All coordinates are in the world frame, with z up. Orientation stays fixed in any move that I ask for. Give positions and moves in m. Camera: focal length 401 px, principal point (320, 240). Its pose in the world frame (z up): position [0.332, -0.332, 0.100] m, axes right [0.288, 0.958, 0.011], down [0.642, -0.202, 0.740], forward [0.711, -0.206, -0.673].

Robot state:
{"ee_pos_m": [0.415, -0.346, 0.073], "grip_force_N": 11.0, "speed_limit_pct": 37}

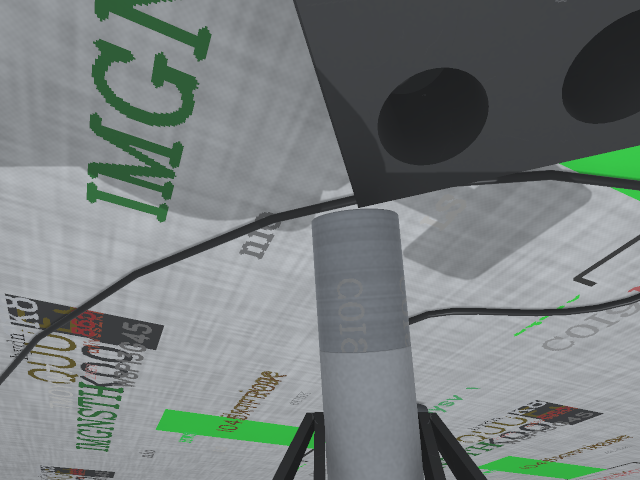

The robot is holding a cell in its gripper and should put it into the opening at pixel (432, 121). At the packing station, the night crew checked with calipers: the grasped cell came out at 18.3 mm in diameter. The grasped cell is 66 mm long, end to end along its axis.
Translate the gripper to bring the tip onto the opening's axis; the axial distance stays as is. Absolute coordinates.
[0.401, -0.327, 0.073]
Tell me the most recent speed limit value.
37%
